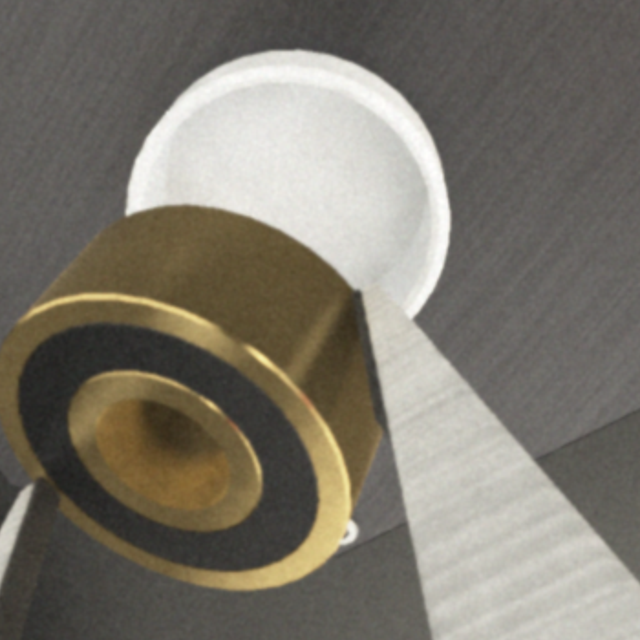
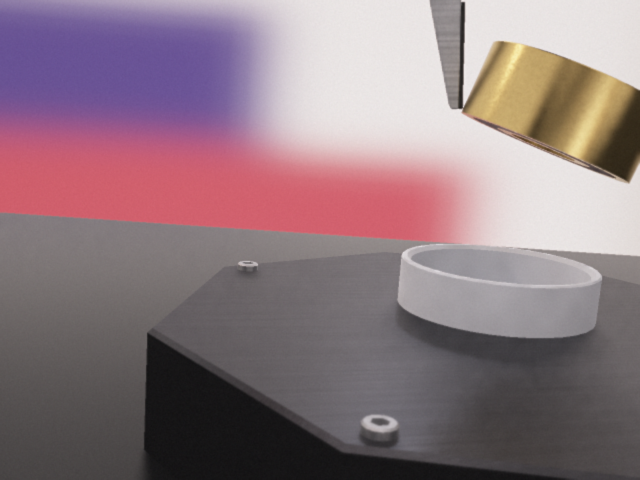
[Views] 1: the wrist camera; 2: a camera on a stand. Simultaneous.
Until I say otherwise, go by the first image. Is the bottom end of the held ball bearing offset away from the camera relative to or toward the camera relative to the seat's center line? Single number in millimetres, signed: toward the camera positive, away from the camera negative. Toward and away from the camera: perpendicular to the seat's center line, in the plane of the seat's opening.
-7.6
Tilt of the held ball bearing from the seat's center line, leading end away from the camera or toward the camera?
toward
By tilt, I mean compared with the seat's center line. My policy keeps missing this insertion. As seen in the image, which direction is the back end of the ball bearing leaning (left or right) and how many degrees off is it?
Left, 11.1 degrees
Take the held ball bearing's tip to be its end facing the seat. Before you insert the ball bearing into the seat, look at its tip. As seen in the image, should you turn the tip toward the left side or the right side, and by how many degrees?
The left side, 11.1 degrees
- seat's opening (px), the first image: (284, 227)
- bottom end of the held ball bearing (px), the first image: (224, 353)
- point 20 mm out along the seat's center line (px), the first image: (272, 278)
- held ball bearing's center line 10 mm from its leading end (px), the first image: (194, 403)
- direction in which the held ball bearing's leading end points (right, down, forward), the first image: [0.36, -0.53, 0.77]
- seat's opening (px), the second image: (499, 262)
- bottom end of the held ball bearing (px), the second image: (543, 147)
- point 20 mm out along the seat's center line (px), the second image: (507, 186)
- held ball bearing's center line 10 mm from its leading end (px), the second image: (560, 111)
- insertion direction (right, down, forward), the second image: [-0.07, 0.98, 0.18]
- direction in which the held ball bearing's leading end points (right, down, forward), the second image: [-0.39, 0.90, 0.18]
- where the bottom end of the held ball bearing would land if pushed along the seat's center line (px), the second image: (529, 263)
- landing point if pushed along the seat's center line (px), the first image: (251, 263)
